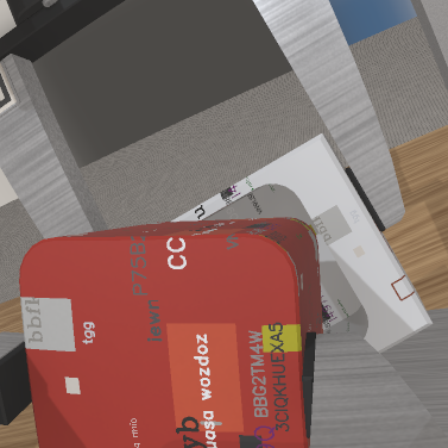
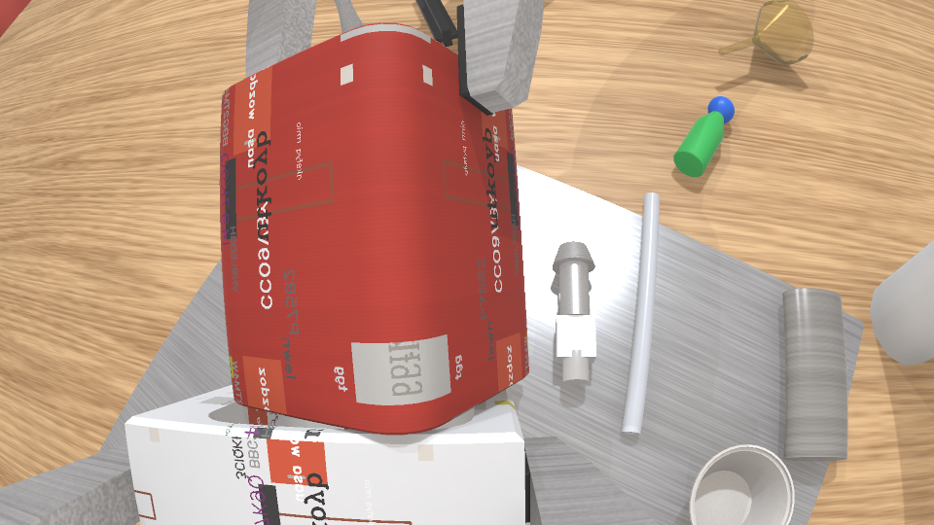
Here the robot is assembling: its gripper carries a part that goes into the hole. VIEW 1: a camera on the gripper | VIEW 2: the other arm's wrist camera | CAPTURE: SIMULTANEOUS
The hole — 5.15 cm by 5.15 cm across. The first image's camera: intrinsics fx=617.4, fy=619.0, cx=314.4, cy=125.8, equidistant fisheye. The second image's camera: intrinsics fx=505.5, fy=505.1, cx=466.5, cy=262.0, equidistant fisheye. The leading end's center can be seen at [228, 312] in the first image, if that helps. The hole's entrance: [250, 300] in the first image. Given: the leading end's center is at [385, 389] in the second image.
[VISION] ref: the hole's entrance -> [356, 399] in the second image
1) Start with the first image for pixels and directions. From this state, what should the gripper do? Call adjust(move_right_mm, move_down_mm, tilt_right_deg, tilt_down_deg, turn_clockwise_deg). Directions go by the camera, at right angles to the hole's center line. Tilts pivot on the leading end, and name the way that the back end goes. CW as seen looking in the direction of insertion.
adjust(5.8, -3.0, 1, 4, -27)

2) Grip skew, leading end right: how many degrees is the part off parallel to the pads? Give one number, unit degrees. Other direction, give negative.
1.8

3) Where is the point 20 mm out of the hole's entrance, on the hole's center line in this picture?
[238, 319]

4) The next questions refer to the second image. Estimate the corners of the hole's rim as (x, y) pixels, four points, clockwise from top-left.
[191, 419], [291, 379], [477, 379], [472, 429]

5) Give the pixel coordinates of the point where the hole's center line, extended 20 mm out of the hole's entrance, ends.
[352, 308]

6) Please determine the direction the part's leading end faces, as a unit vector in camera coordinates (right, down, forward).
[0.06, 1.00, -0.01]

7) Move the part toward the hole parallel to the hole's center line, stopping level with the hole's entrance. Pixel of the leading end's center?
[385, 400]

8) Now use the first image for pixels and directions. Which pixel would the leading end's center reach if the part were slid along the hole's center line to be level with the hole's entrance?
[230, 310]

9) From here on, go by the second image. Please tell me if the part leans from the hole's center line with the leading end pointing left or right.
right

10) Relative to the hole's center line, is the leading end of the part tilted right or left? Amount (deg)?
right, 2.3°
